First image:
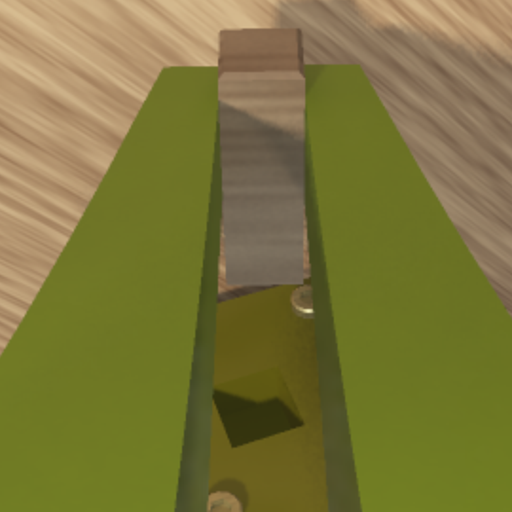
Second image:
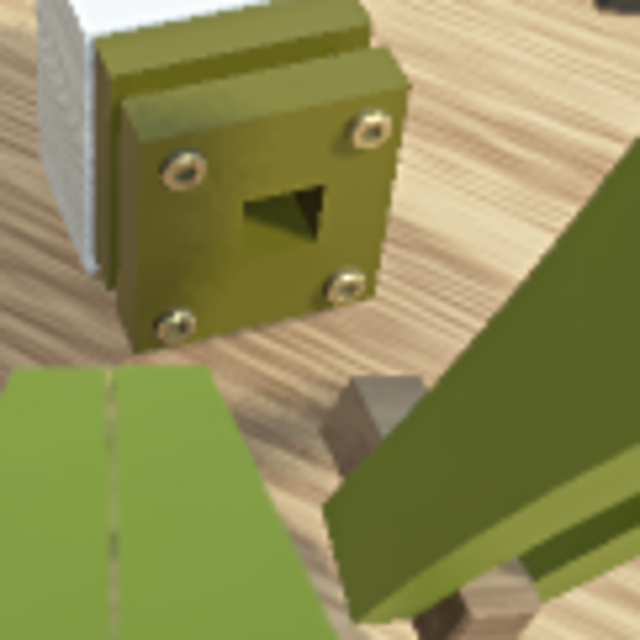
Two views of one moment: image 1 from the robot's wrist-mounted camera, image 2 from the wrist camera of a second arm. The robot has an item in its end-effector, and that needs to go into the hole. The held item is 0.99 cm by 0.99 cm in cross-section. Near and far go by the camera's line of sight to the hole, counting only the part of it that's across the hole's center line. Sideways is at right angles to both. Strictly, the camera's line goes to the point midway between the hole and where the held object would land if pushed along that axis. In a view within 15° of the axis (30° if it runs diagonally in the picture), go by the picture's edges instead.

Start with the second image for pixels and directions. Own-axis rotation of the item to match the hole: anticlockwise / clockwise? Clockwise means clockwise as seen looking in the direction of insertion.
Anticlockwise
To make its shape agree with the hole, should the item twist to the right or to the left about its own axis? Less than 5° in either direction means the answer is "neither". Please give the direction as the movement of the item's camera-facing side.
Left
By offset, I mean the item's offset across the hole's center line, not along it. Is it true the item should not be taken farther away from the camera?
No
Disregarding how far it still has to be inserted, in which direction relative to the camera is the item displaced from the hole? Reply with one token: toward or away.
toward
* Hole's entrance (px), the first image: (255, 405)
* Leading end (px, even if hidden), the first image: (264, 260)
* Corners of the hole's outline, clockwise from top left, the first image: (208, 387), (278, 366), (305, 425), (232, 448)
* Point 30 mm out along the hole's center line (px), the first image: (252, 263)
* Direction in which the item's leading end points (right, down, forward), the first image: [0.02, 0.84, 0.54]
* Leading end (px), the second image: (367, 398)
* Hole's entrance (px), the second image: (281, 222)
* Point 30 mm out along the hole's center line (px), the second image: (368, 393)
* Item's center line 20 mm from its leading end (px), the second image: (434, 531)
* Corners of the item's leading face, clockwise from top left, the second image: (351, 375), (411, 374), (381, 420), (323, 421)
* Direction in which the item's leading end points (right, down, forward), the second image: [-0.29, -0.71, 0.64]
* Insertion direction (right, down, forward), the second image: [-0.29, -0.71, 0.64]
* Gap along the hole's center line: 31.8 mm
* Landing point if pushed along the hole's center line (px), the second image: (274, 215)
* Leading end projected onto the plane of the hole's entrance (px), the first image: (266, 413)
